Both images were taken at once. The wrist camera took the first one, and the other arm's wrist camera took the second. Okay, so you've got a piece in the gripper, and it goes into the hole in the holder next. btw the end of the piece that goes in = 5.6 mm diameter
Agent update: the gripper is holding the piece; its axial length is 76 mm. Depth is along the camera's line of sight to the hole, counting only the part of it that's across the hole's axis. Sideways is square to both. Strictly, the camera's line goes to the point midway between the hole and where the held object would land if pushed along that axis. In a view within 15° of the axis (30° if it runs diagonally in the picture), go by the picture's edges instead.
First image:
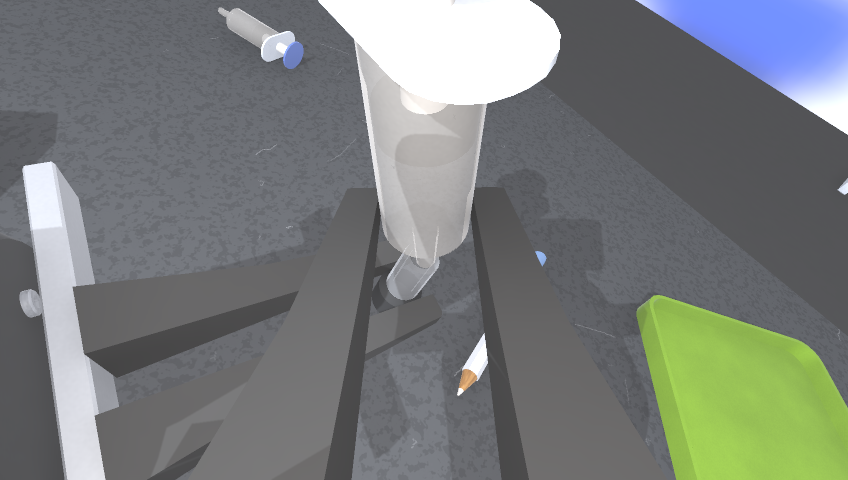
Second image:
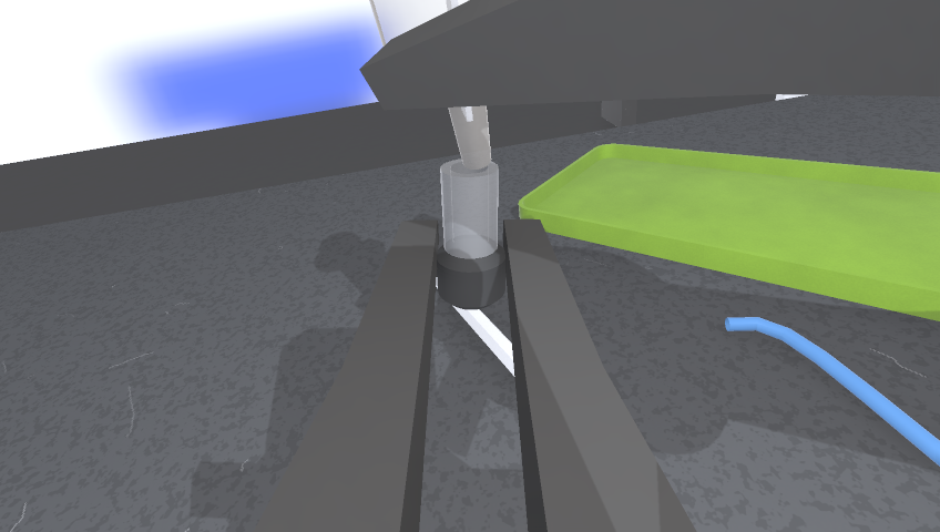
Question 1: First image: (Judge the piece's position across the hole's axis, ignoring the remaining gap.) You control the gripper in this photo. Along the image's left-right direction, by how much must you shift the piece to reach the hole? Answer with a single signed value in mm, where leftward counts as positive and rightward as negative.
+1.0 mm
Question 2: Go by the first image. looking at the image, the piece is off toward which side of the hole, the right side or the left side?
the right side
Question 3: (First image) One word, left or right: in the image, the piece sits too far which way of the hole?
right
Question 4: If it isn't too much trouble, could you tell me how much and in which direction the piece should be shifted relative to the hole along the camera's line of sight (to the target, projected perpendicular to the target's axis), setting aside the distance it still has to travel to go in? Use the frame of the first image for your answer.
0.7 mm away from the camera
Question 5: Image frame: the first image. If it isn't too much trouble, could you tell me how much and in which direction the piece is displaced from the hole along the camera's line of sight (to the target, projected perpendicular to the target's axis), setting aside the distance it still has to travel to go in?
0.7 mm toward the camera
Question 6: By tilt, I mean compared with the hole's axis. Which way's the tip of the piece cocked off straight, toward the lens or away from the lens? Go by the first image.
Away
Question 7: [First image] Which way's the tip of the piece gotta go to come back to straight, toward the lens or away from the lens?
Toward
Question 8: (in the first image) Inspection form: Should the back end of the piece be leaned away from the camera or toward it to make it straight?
The back end should be leaned 14° away from the camera.
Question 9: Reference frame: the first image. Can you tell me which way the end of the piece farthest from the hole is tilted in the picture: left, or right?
Left
